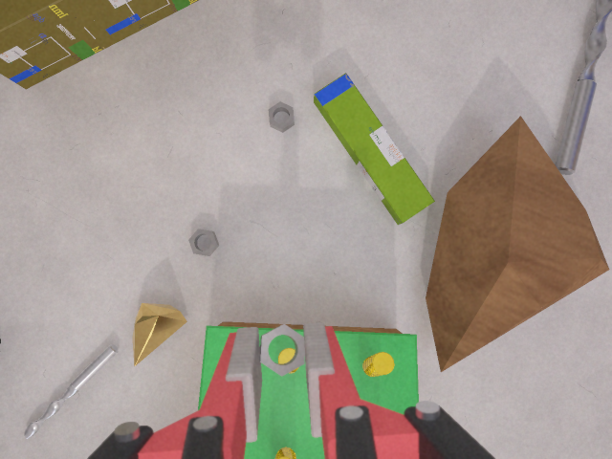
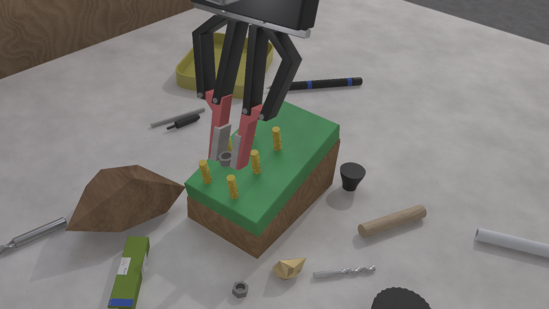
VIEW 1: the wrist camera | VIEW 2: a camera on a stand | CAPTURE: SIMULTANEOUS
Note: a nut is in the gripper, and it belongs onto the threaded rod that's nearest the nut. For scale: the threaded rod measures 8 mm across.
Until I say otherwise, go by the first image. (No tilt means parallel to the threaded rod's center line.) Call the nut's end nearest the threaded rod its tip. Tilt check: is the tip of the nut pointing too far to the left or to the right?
left

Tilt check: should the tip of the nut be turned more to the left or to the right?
right

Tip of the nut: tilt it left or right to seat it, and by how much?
Right by 7.0°

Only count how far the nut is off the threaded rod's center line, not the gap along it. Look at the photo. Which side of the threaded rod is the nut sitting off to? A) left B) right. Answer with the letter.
A

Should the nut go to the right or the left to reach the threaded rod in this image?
The right

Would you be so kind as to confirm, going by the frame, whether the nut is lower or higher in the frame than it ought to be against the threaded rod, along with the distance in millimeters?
Higher, 1.6 mm

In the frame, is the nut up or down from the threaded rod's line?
It's up from the line in the frame.

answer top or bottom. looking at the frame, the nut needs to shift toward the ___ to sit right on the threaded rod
bottom

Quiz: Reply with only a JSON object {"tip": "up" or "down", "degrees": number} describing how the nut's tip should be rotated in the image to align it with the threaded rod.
{"tip": "down", "degrees": 6.1}

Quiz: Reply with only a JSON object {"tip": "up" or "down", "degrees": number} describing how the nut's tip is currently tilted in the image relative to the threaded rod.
{"tip": "up", "degrees": 6.1}
